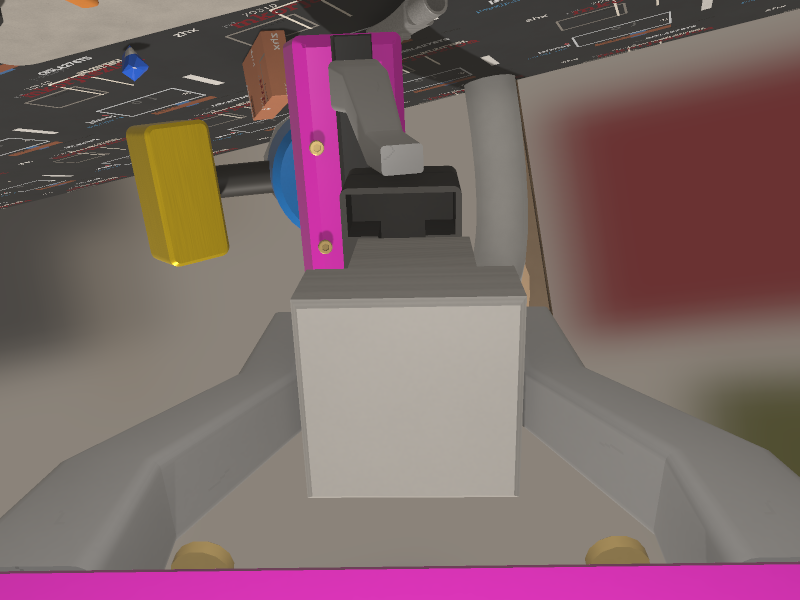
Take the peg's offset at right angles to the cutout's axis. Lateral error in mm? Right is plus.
3.2 mm

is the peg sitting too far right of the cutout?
yes

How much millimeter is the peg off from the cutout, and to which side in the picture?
3.2 mm to the right

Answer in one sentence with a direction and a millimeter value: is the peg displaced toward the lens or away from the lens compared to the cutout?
It is displaced 1.4 mm away from the lens.

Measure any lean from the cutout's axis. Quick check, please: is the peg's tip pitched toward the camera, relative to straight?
No
